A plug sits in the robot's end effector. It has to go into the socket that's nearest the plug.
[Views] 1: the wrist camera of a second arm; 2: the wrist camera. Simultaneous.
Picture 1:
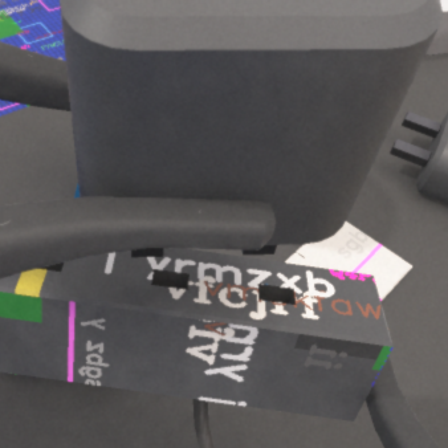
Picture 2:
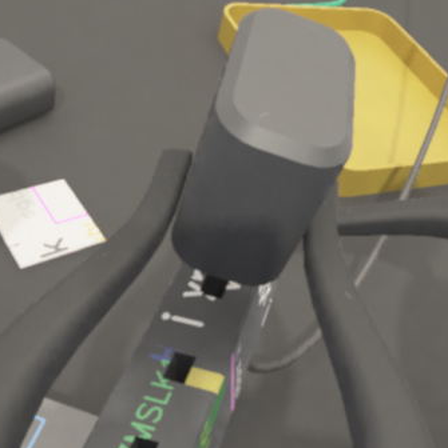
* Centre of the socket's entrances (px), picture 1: [223, 286]
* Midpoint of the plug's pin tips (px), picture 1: [201, 249]
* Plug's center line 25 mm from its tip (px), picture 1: [217, 159]
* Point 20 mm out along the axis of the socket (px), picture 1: [243, 203]
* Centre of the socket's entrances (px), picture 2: [229, 257]
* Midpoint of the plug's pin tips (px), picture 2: [217, 250]
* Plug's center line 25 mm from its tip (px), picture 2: [245, 185]
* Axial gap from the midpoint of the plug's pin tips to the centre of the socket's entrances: 8 mm
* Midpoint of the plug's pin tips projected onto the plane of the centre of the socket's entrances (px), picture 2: [217, 270]
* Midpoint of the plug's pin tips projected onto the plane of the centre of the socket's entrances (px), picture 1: [196, 278]
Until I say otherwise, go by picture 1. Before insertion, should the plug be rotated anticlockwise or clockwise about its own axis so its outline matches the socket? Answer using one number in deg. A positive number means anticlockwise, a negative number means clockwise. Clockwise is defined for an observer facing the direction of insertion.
-9.2
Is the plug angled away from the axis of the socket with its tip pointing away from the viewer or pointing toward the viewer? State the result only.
Away
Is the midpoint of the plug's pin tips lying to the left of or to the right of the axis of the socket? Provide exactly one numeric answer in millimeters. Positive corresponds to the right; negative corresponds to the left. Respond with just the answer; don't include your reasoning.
-6
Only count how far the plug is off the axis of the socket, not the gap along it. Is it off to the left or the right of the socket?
left
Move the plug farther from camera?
No
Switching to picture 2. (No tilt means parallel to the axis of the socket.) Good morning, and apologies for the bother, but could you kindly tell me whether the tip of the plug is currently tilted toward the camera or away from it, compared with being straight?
Away
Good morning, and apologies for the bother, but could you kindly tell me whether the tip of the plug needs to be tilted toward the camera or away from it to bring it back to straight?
Toward
